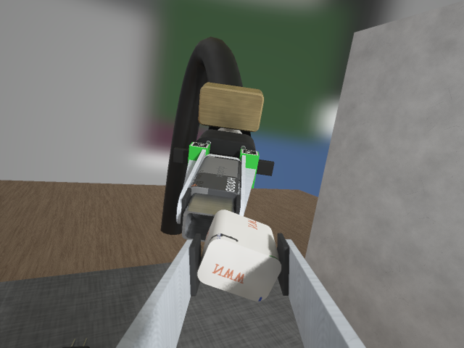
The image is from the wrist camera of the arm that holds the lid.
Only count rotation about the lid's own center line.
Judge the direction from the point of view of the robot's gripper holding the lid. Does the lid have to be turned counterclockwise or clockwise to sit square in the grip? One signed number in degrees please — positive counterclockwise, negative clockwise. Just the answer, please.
23
